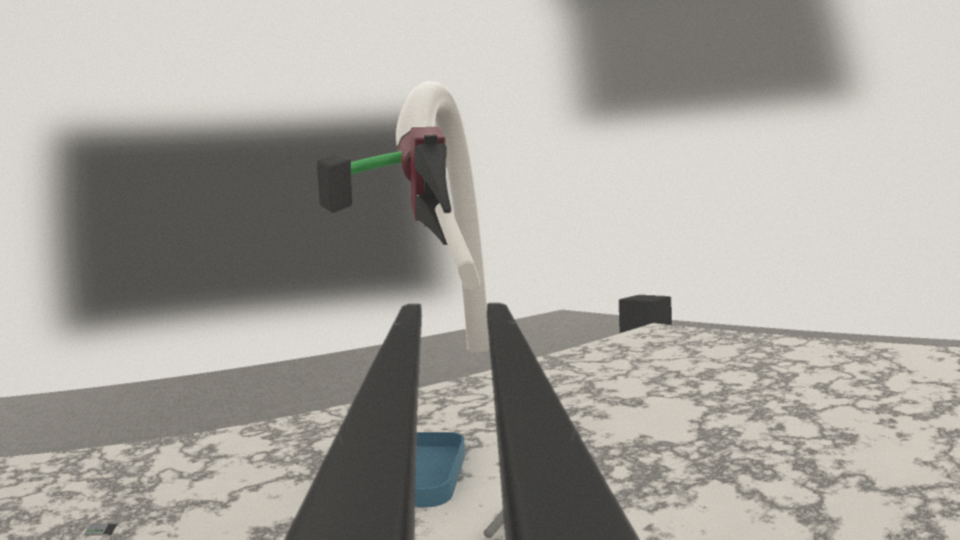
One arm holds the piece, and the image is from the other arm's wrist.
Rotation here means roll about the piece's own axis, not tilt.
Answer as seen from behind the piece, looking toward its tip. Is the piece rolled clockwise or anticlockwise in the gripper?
clockwise
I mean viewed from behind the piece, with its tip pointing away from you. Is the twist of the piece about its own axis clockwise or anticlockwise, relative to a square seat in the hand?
clockwise
